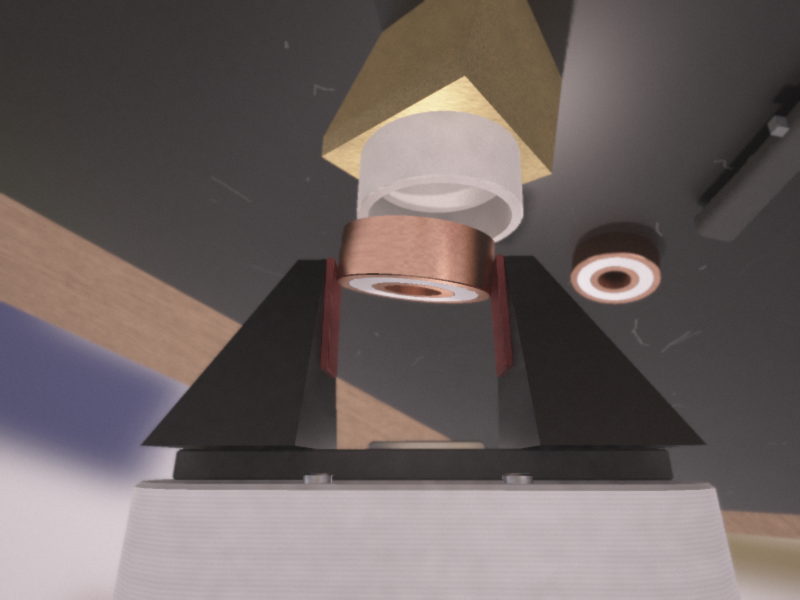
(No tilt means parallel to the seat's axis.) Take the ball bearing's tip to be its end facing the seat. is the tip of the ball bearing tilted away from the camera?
no
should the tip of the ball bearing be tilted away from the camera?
yes
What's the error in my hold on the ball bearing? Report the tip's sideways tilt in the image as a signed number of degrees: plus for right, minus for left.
5°
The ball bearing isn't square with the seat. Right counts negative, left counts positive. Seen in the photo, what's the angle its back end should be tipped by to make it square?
-5°
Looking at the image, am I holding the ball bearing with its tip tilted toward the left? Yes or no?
No
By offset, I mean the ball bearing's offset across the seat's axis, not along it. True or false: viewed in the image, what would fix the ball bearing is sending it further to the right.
True
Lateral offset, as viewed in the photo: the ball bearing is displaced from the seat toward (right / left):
Left
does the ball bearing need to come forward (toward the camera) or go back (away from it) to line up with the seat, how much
back, 5 mm
